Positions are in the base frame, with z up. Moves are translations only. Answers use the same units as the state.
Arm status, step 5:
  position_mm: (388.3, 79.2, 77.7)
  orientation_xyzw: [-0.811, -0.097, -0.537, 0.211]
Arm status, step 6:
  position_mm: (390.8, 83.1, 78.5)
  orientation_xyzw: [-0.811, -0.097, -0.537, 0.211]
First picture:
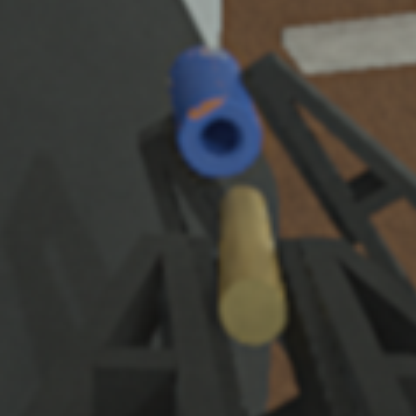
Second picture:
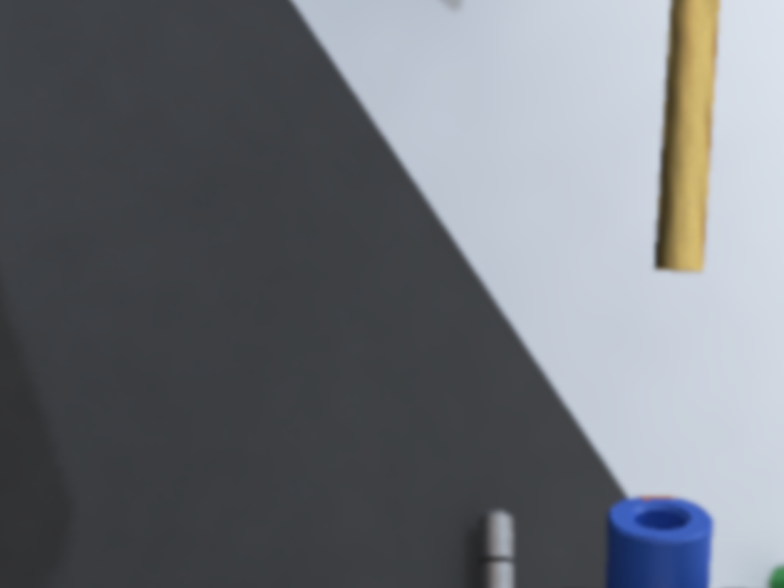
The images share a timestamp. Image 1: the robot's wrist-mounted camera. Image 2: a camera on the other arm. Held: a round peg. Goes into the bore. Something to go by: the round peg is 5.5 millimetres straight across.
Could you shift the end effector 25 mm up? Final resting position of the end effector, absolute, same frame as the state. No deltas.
(390.8, 83.1, 103.5)
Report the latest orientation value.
[-0.811, -0.097, -0.537, 0.211]
